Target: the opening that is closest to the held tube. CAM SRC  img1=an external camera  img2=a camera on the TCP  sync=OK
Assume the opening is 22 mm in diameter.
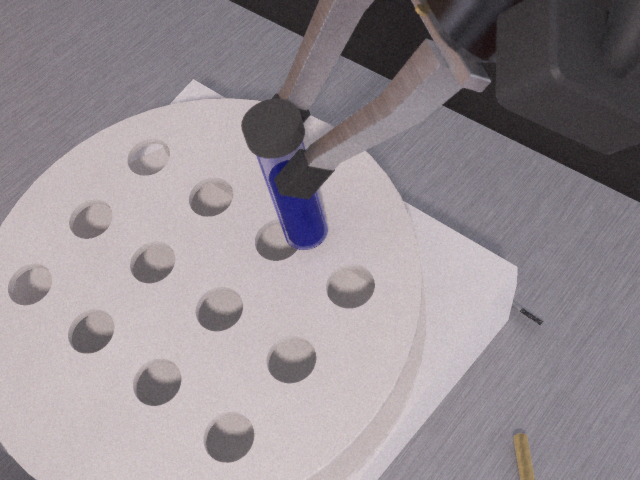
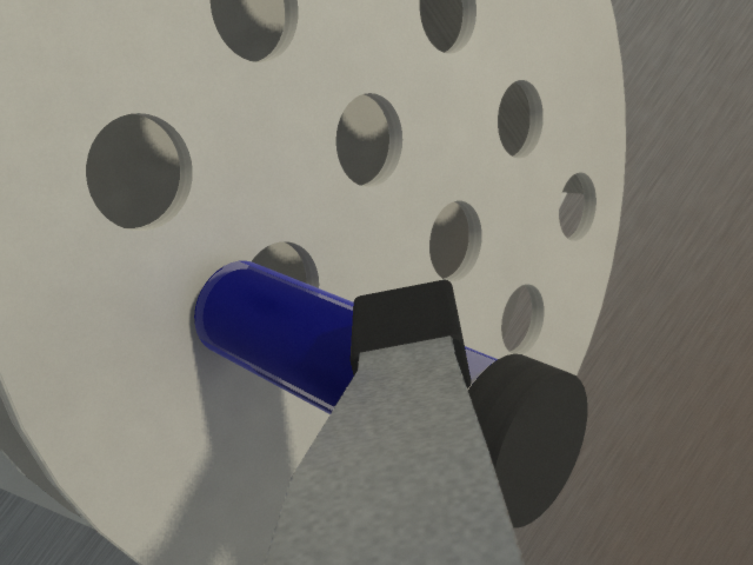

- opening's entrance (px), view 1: (278, 239)
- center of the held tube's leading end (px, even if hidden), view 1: (306, 233)
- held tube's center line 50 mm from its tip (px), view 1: (284, 164)
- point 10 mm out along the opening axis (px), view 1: (273, 229)
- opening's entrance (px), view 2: (281, 290)
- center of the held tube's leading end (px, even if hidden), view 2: (233, 306)
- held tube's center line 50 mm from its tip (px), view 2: (408, 388)
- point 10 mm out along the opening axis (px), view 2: (310, 297)
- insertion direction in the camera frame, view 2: [-0.70, -0.14, 0.70]
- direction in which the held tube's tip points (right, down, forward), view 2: [-0.71, -0.26, 0.65]
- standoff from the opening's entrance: 1 mm
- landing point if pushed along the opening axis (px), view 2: (229, 305)
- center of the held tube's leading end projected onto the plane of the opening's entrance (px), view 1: (307, 234)
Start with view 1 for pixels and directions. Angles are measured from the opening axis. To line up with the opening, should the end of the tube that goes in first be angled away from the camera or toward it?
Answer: away
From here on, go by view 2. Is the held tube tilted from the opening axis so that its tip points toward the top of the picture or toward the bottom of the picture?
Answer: up
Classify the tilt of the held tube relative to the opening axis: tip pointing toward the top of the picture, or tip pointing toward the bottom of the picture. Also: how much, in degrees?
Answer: up, 6°
